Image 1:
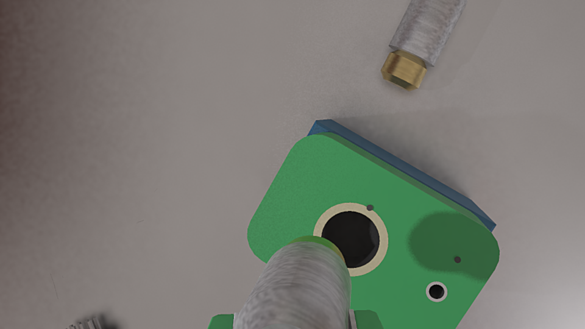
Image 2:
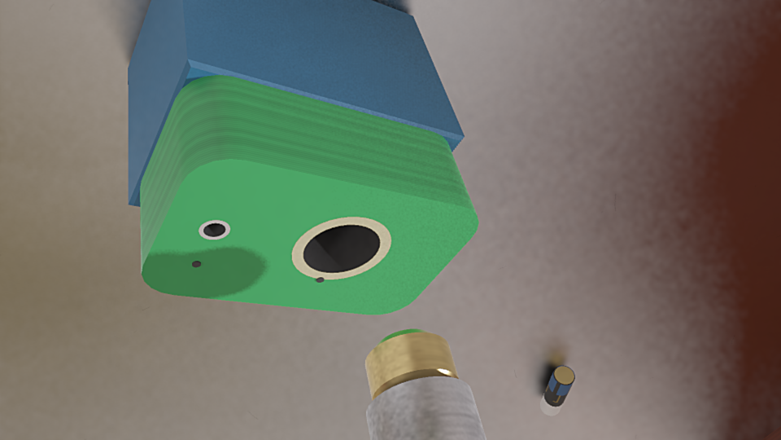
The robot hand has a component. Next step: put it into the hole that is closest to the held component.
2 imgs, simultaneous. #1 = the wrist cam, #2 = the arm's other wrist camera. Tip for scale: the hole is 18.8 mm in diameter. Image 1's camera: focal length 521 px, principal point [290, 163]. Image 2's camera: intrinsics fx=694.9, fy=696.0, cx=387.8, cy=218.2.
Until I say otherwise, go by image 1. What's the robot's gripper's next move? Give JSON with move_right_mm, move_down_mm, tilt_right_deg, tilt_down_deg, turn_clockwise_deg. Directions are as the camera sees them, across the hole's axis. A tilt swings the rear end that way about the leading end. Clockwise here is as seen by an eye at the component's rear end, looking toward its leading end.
{"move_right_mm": 8.3, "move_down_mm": -0.6, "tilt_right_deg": -2, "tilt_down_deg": -3, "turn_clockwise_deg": 0}
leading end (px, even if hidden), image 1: [312, 265]
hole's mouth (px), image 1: [350, 239]
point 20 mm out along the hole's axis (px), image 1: [345, 256]
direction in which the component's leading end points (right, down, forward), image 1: [0.14, -0.15, 0.98]
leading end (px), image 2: [404, 345]
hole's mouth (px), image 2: [342, 249]
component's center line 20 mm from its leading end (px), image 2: [426, 432]
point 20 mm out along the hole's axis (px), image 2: [359, 320]
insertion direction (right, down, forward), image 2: [-0.23, -0.76, 0.61]
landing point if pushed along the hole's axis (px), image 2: [375, 242]
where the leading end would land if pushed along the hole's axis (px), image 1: [324, 240]

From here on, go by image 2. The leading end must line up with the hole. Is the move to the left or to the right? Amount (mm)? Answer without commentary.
left, 8.3 mm
